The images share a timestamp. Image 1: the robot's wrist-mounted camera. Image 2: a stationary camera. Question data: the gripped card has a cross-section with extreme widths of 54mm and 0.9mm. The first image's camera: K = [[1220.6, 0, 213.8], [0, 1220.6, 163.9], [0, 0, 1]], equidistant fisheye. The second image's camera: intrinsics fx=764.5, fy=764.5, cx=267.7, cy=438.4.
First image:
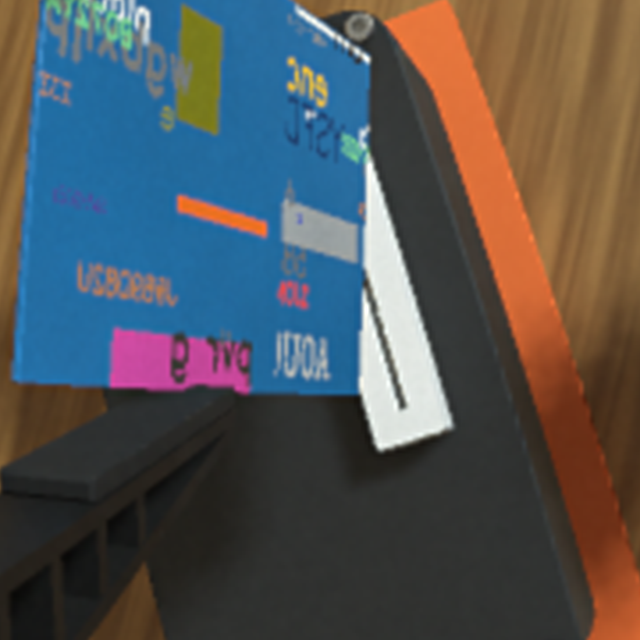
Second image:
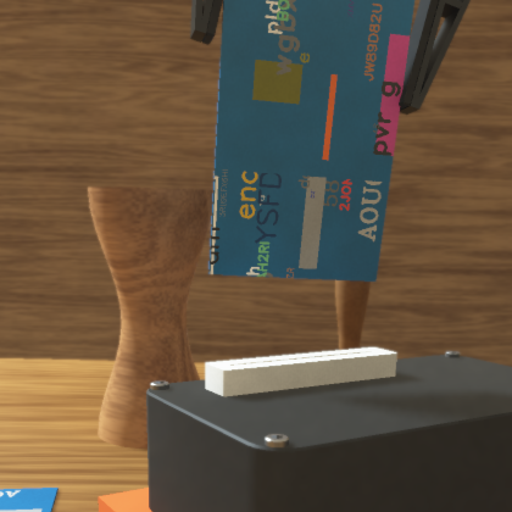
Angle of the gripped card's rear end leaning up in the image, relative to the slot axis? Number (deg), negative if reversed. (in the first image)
-2
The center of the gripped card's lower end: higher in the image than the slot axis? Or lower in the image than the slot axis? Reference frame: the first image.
higher
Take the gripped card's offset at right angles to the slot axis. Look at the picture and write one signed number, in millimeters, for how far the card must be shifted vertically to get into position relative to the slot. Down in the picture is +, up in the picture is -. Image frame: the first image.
+2.4 mm
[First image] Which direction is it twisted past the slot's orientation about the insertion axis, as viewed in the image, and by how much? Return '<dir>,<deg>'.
clockwise,20
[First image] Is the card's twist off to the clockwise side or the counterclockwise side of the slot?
clockwise
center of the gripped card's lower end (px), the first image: (363, 222)
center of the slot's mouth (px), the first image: (358, 262)
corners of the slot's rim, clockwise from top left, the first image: (314, 128), (321, 126), (404, 403), (397, 405)
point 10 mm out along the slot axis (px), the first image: (343, 253)
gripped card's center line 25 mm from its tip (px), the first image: (297, 197)
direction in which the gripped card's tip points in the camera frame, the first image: [0.47, 0.18, 0.86]
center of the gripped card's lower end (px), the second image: (294, 278)
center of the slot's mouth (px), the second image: (306, 357)
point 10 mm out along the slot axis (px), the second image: (307, 325)
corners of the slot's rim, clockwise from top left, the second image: (232, 364), (369, 351), (372, 351), (234, 365)
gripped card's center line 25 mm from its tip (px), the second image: (302, 194)
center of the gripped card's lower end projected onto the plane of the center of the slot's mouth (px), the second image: (291, 353)
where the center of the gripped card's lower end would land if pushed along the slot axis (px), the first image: (397, 246)
